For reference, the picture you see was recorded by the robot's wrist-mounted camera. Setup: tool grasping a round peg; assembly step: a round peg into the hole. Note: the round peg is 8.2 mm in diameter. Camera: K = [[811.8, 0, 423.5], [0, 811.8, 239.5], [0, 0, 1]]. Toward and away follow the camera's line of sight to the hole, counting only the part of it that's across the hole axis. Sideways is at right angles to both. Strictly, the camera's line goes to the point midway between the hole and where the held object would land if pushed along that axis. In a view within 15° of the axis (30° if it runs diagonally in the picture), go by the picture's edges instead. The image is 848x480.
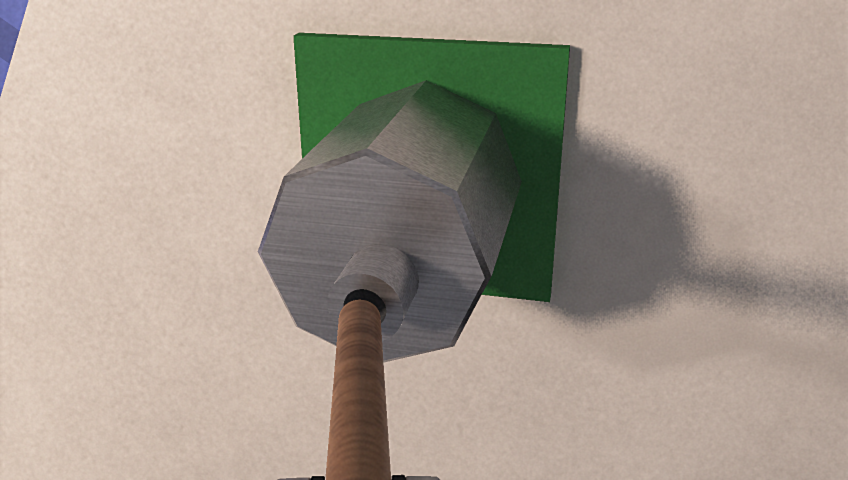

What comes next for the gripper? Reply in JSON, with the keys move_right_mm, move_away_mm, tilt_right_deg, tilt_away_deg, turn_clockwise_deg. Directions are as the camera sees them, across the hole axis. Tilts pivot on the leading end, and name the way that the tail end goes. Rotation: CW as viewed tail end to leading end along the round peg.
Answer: {"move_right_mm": -0.1, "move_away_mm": -0.1, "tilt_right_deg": -9, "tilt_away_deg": 19, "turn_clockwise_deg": 0}

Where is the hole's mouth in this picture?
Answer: [364, 308]

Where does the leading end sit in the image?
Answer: [359, 318]

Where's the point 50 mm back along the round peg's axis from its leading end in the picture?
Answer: [358, 440]

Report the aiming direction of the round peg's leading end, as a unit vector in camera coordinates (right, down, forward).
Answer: [-0.07, -0.24, 0.97]

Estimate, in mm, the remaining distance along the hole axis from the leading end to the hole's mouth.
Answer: 4 mm

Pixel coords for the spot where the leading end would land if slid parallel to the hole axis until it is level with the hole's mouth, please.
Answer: [364, 309]

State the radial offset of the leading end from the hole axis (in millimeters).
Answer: 0 mm
